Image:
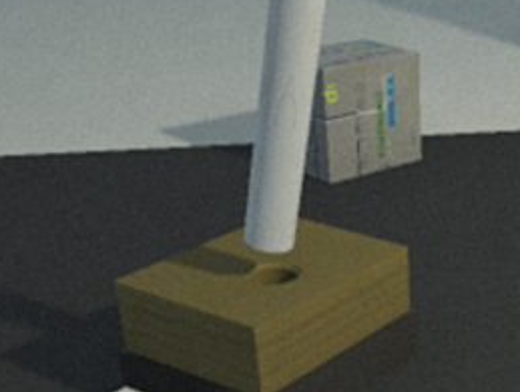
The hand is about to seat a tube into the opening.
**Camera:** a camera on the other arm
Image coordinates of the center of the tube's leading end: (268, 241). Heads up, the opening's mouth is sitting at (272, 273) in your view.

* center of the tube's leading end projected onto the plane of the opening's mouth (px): (272, 276)
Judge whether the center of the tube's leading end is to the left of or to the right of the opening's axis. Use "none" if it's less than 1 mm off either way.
none
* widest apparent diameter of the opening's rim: 49 px
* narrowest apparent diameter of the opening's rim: 19 px
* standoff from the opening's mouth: 9.0 mm
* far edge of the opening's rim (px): (271, 264)
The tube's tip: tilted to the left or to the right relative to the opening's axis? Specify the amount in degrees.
left, 11°
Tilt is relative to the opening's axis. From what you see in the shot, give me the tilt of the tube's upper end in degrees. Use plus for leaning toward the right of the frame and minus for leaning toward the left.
11°
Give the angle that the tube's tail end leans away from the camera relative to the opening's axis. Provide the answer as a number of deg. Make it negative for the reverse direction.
-5
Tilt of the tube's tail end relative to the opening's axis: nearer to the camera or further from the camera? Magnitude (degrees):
nearer, 5°
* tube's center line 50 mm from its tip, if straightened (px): (246, 21)
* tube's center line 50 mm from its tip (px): (293, 30)
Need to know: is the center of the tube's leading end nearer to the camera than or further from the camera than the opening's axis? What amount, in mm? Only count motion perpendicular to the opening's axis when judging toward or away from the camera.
nearer, 1.8 mm
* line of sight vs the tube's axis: 64°
